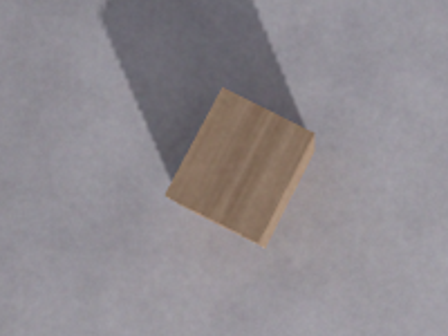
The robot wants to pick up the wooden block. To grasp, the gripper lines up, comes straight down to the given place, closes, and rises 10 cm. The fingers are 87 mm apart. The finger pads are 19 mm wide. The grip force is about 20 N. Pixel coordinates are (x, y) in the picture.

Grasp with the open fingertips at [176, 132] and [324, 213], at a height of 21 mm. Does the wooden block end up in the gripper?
Yes
